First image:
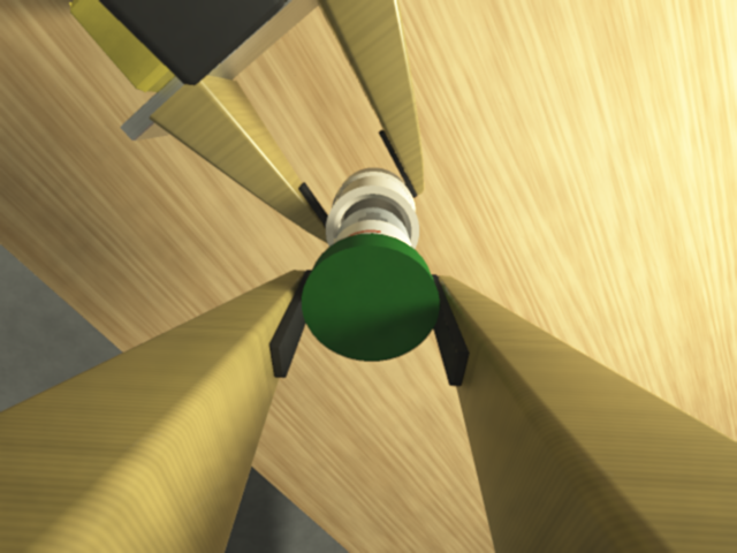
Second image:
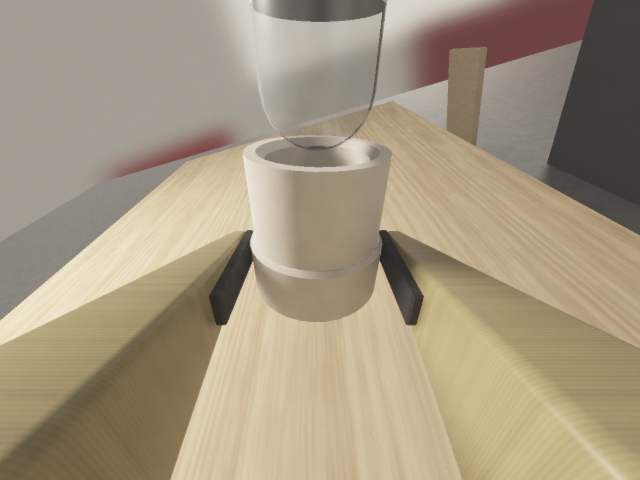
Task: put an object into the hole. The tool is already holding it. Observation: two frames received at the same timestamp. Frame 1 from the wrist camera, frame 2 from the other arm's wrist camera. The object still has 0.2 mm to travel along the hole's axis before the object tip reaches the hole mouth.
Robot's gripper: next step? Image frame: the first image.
It's lined up and straight, so guide it straight in.

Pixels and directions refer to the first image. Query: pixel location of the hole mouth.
x=372, y=233

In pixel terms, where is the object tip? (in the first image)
x=372, y=233

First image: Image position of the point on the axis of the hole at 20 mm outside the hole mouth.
x=371, y=253

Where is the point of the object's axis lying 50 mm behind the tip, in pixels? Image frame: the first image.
x=370, y=303

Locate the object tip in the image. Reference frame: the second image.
x=317, y=148

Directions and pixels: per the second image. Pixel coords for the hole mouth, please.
x=317, y=149

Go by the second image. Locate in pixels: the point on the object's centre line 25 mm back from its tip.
x=318, y=14

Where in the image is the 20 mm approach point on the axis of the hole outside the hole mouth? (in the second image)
x=318, y=47

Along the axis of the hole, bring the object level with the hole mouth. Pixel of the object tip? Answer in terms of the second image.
x=317, y=149

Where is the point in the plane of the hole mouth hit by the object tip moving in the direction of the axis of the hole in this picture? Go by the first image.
x=372, y=233
